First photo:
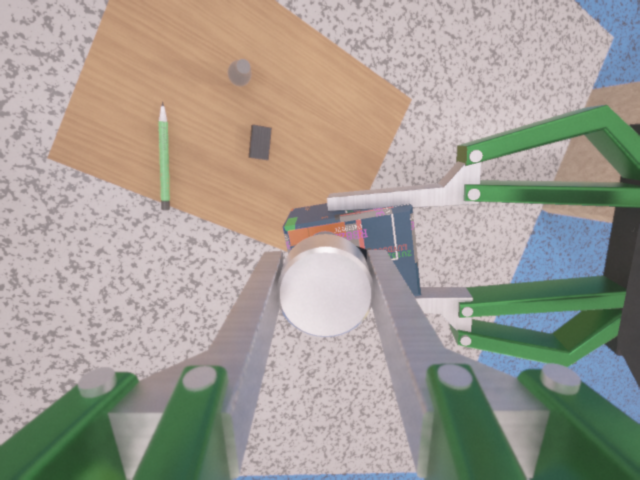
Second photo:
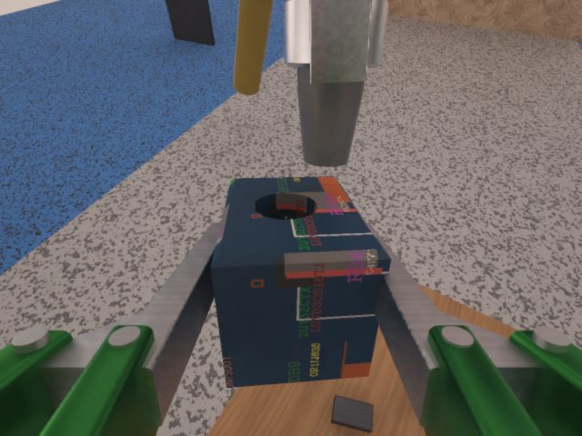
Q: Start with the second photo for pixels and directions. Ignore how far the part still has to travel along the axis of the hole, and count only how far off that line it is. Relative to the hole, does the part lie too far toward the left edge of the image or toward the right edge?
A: It lies too far toward the right edge.
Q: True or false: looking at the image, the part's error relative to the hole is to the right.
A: True
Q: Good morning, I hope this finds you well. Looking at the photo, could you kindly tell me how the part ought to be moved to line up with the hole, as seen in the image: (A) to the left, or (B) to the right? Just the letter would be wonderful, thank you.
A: A
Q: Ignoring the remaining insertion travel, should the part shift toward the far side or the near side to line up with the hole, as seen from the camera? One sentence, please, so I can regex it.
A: It should shift toward the near side.
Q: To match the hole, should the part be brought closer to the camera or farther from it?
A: Closer
